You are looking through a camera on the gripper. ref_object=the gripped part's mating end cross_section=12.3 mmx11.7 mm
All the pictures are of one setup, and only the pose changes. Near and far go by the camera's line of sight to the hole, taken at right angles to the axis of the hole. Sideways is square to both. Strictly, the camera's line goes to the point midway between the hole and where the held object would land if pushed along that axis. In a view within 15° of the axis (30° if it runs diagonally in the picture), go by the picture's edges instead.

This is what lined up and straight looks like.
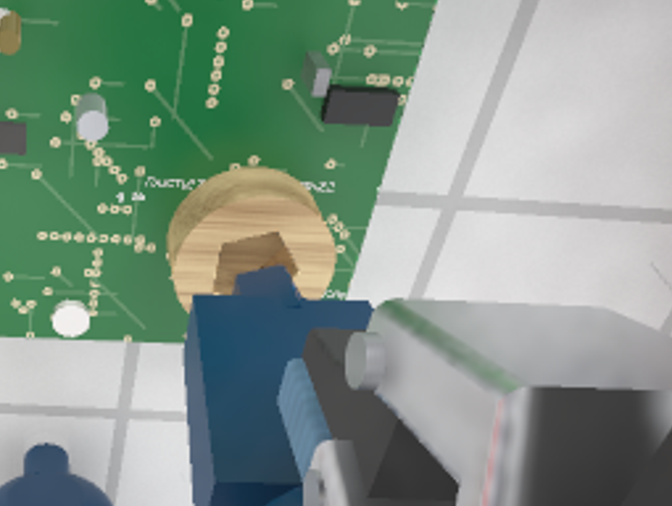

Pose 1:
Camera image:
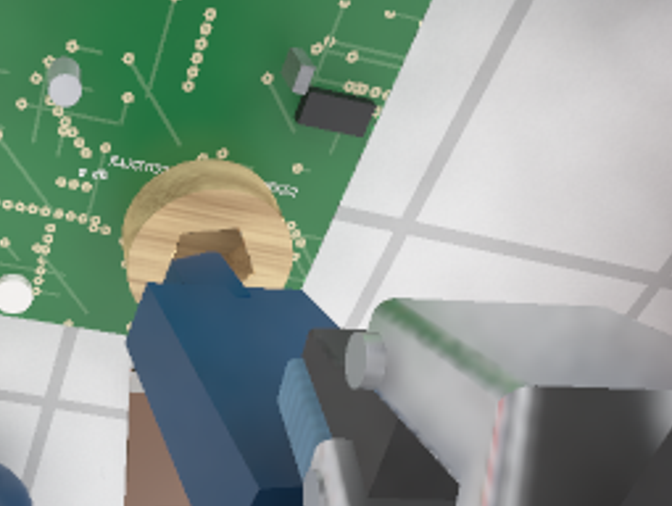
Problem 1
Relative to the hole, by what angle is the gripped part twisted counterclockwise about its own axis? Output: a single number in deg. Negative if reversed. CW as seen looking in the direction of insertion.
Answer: -2
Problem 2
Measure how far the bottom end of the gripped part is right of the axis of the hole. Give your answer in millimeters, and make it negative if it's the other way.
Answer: -3.6
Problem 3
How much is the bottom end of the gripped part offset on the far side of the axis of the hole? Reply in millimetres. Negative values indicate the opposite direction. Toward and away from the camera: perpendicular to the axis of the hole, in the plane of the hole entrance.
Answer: -2.1

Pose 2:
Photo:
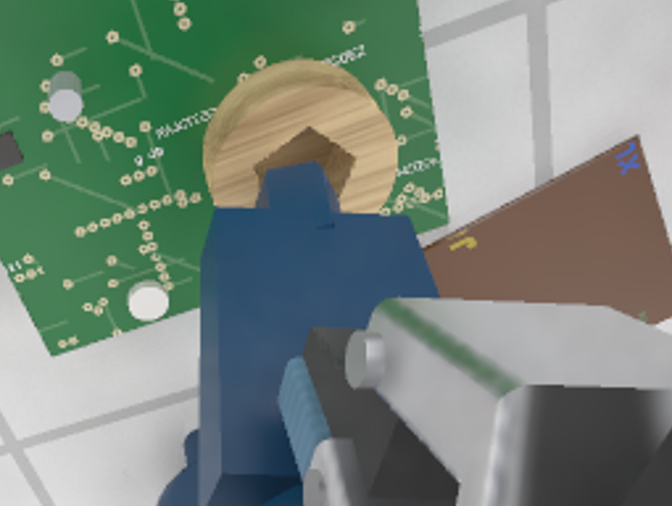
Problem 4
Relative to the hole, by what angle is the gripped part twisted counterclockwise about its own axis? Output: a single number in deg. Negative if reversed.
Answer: -26
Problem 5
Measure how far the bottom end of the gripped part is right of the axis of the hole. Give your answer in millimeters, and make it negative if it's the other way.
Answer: -2.0

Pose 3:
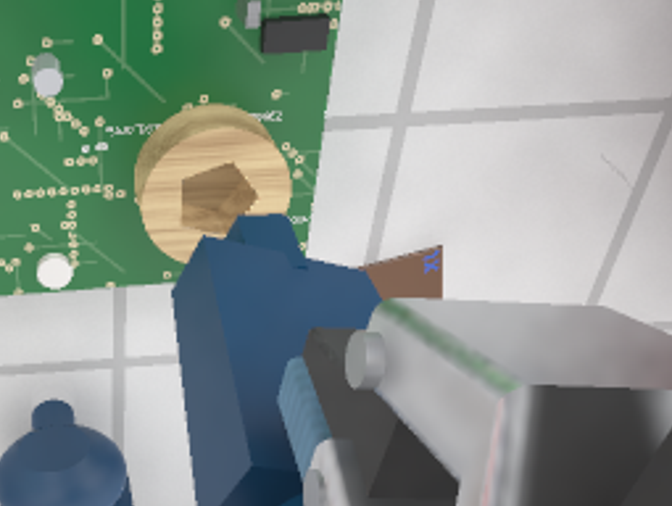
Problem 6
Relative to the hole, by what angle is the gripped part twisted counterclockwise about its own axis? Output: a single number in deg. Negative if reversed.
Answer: -20
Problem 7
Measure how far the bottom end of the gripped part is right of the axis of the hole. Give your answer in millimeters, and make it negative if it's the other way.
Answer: 3.0
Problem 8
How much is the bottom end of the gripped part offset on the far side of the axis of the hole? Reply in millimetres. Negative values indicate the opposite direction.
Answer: -5.4

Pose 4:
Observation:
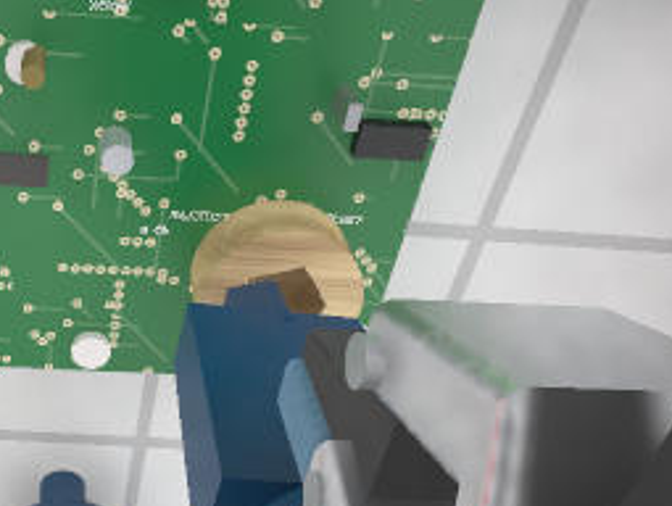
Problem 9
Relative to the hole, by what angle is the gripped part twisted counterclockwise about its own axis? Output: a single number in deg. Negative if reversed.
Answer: -4
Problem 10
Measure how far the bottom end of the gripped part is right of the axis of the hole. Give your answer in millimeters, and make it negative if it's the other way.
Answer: -4.5

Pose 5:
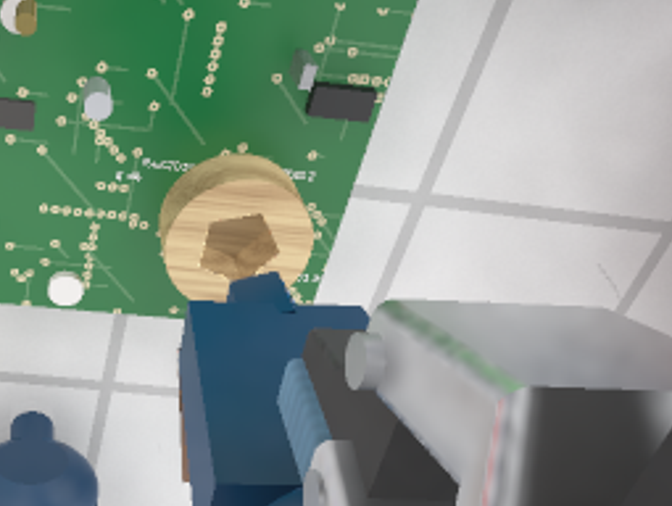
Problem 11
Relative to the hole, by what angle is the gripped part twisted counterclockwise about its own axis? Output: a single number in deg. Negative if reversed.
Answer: 3
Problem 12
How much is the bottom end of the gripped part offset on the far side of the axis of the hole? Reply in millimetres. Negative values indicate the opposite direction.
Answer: -2.6

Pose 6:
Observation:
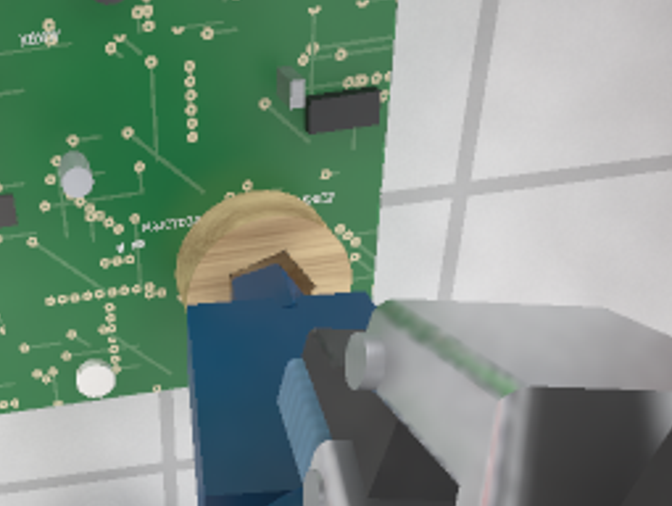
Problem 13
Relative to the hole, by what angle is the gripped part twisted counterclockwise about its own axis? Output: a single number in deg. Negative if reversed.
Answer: -2
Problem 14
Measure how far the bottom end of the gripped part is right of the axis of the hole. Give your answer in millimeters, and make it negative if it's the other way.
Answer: -0.9
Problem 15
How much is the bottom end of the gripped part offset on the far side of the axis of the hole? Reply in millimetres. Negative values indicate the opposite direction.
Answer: -1.3

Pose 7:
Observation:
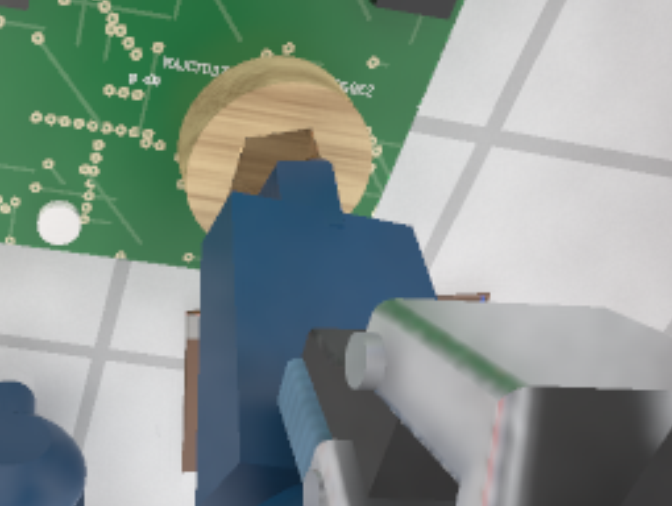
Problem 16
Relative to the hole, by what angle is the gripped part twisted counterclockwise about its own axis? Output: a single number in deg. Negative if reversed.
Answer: -4
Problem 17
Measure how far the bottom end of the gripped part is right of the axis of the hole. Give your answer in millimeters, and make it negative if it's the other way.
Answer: 1.8
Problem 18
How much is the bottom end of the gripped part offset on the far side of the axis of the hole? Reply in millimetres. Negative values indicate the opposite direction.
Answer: 1.6
